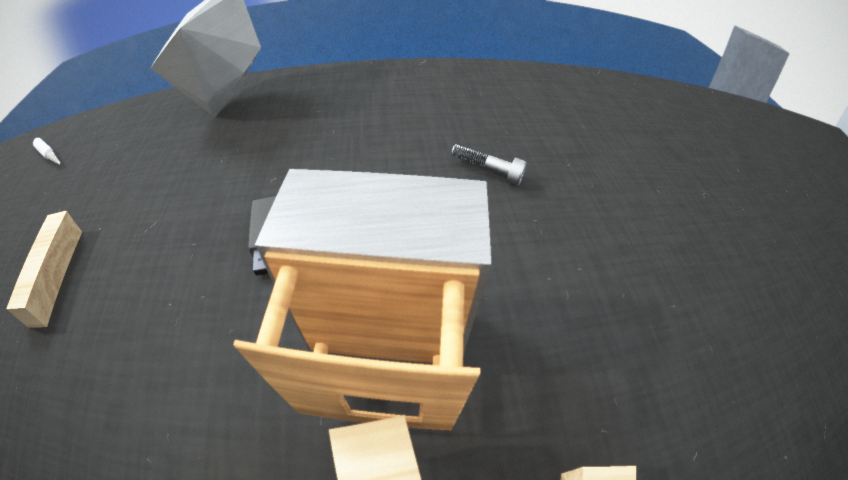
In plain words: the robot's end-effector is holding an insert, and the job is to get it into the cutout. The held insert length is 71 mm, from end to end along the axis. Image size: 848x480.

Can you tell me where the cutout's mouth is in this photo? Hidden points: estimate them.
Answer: (381, 410)

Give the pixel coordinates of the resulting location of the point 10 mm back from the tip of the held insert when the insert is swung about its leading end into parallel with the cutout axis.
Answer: (367, 463)

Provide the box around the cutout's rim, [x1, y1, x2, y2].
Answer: [339, 395, 420, 421]

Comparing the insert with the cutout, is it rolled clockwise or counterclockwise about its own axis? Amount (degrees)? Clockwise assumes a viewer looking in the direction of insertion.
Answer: 2° counterclockwise

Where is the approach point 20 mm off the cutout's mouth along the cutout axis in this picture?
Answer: (374, 477)

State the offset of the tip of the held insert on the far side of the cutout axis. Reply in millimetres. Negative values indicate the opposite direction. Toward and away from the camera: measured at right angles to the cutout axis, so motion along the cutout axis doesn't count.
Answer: +2.0

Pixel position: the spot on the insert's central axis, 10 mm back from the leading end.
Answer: (378, 462)

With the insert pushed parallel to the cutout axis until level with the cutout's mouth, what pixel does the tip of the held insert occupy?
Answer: (373, 410)

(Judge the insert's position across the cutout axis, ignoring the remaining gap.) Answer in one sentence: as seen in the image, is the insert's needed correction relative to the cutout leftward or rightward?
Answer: Its needed correction is rightward.

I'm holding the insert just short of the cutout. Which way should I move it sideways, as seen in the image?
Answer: Right.

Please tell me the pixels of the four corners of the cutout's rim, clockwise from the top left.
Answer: (339, 395), (420, 403), (418, 421), (350, 414)

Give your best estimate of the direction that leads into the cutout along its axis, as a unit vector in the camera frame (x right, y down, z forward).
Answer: [0.07, -0.76, 0.64]

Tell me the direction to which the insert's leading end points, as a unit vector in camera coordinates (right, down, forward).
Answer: [-0.25, -0.75, 0.61]

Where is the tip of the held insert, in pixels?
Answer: (371, 430)

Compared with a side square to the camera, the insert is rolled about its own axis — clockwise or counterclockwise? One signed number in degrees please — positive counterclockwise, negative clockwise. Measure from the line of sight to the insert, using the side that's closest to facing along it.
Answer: +5

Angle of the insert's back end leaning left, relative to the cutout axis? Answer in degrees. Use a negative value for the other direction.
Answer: -18
